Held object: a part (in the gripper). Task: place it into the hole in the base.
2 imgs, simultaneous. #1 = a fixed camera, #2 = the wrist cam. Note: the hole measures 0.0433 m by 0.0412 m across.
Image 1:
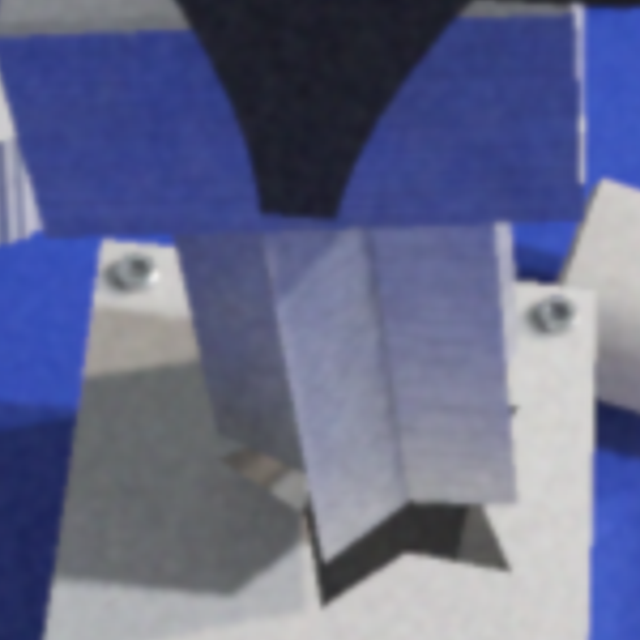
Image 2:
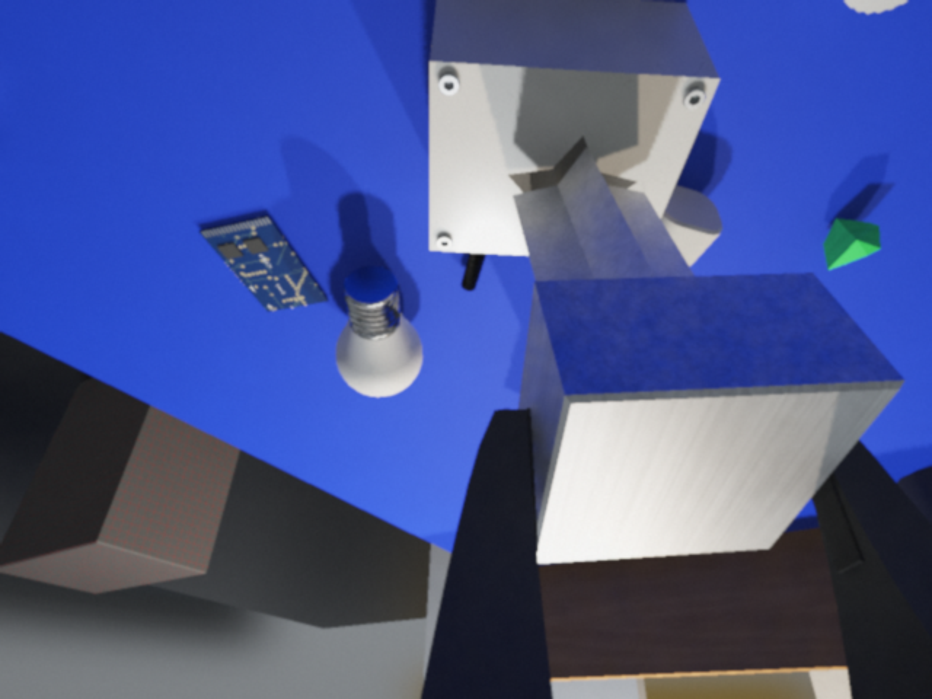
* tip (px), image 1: (383, 428)
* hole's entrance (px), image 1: (383, 474)
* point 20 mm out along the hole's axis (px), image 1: (396, 398)
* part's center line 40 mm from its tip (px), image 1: (354, 232)
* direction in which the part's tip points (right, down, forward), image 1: [0.09, 0.60, 0.80]
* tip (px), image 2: (575, 213)
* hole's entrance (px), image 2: (568, 195)
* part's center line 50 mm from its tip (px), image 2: (615, 311)
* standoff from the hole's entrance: 9.9 mm
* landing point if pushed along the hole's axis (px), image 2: (572, 193)
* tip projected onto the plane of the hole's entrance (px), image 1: (376, 466)

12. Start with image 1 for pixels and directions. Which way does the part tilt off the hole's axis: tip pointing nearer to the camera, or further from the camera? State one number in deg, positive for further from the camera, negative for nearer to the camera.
-4.2

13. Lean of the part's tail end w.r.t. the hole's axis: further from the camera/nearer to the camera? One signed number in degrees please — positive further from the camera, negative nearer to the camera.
4.2

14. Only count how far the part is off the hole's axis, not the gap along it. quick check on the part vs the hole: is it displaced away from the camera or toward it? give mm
away from the camera, 1.2 mm

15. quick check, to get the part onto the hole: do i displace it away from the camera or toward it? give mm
toward the camera, 1.2 mm

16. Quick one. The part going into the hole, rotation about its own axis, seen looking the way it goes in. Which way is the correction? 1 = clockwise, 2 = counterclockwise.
1

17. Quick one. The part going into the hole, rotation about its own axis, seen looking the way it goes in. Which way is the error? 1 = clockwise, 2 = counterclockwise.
2

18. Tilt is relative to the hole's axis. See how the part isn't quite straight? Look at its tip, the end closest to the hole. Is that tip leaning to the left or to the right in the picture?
Right

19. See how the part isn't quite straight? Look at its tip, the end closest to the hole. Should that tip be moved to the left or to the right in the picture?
Left

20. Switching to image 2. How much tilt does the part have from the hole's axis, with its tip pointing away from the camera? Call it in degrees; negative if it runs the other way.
8.5

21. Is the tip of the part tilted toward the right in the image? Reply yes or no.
no
